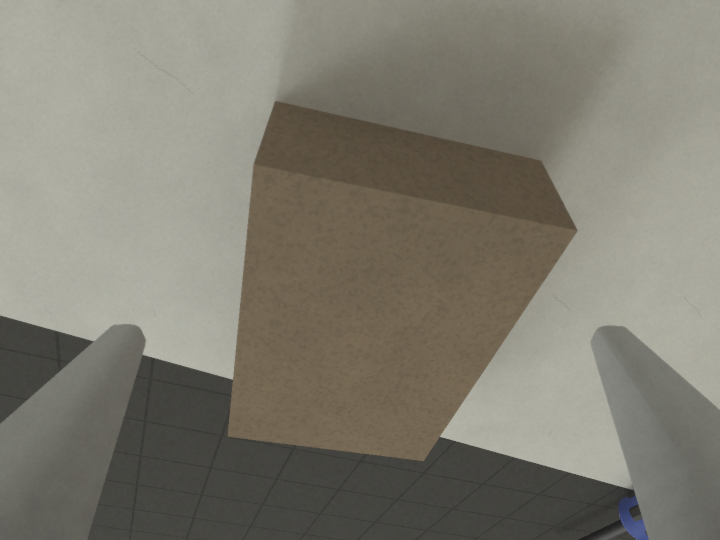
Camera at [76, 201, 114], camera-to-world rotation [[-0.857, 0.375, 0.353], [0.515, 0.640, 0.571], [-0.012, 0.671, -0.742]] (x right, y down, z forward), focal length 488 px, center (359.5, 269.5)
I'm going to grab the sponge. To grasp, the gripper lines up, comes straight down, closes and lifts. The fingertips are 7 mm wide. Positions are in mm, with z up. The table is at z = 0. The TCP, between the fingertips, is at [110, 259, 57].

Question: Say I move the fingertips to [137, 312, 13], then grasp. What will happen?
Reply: A finger hits the sponge on the way in.
